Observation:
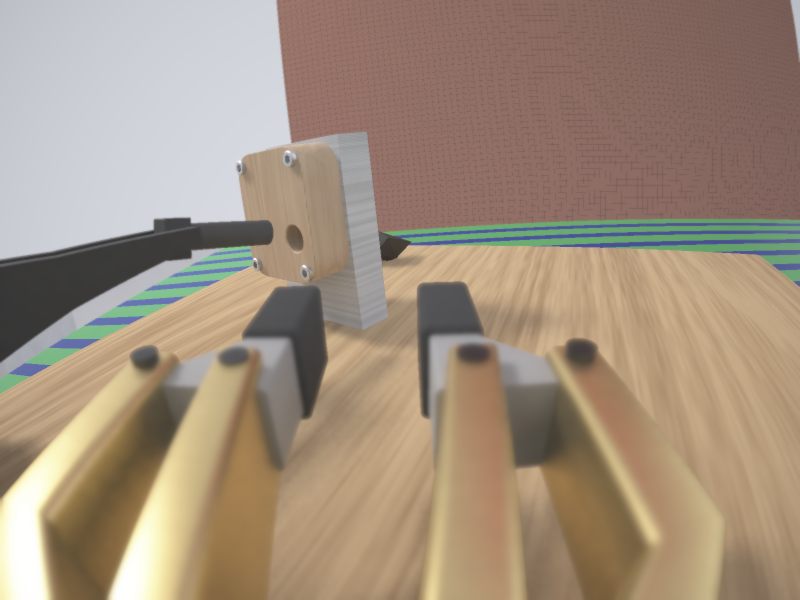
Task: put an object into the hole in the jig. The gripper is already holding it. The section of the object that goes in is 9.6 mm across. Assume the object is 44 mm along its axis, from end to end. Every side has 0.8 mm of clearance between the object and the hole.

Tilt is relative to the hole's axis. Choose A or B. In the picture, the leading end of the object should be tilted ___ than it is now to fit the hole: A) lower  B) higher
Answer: B

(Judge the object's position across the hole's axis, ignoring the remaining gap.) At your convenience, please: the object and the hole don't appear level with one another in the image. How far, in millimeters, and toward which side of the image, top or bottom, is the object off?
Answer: Toward the top, 5.4 mm

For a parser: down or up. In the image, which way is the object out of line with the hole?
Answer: up
